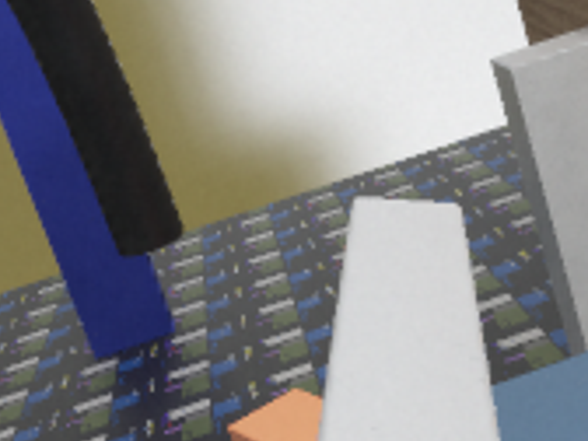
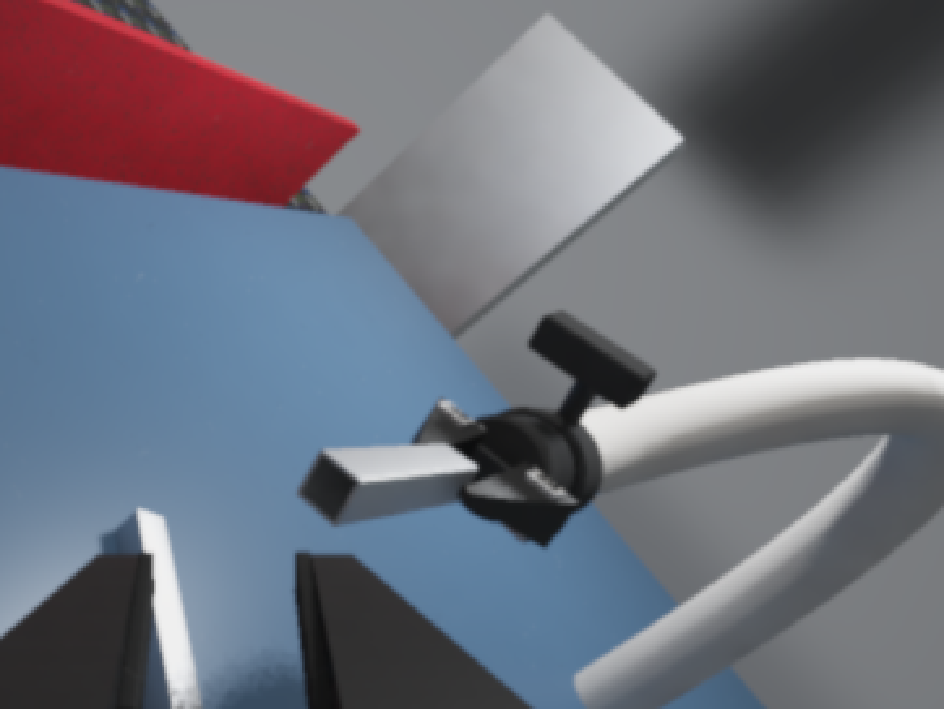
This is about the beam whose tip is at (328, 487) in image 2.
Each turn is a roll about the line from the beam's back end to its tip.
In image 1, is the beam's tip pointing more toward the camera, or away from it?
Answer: Away
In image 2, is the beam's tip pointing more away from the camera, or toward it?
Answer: Toward
